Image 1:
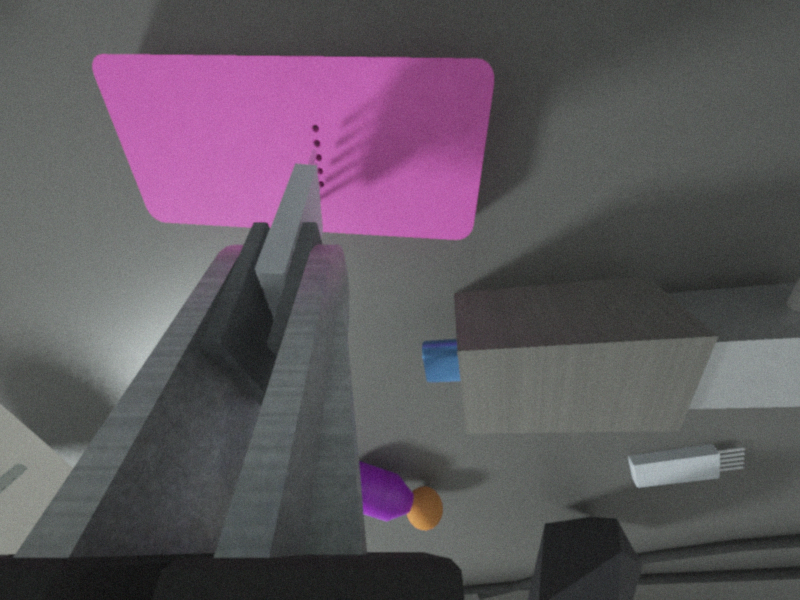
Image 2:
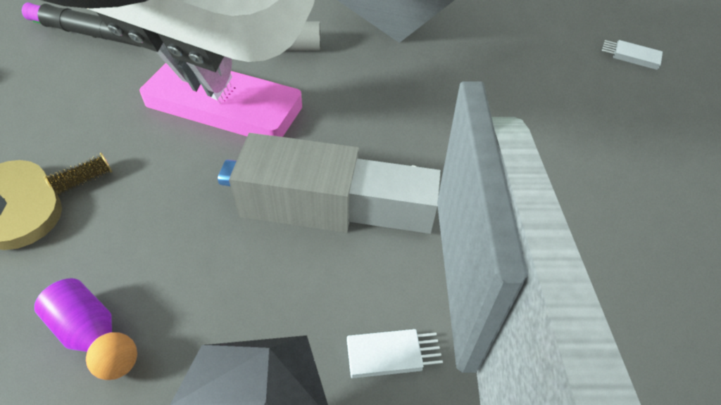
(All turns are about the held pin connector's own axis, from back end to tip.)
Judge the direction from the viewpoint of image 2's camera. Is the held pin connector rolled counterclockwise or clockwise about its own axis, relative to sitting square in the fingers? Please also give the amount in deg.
6° clockwise
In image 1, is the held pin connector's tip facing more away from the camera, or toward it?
away
